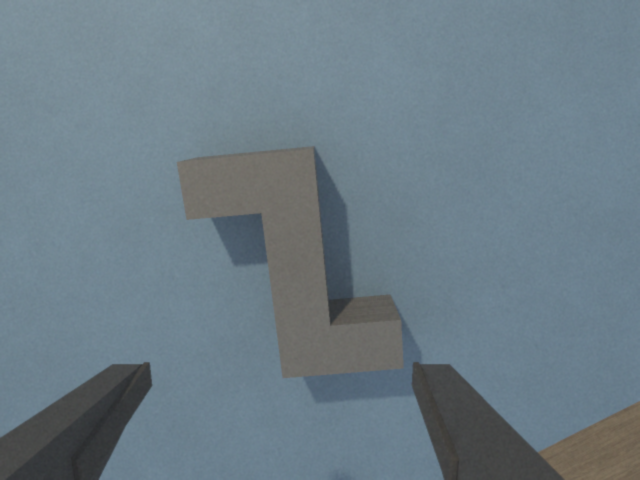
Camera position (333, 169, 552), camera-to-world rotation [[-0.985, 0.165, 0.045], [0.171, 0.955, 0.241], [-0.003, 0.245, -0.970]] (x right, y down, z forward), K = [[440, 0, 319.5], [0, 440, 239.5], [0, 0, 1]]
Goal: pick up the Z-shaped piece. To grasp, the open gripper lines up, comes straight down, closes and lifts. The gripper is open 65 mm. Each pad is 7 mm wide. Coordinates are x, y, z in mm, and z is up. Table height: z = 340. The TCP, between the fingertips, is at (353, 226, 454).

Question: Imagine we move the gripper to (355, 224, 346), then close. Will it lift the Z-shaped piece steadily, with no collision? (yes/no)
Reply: yes

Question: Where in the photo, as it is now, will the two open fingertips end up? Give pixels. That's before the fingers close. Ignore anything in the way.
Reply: (230, 250) and (363, 250)

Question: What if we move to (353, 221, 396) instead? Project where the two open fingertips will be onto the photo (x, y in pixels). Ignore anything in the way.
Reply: (206, 277) and (379, 277)

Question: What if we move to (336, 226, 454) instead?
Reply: (220, 363) and (482, 363)

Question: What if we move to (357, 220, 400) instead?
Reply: (191, 281) and (369, 281)

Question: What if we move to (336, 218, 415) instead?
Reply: (239, 280) and (436, 280)
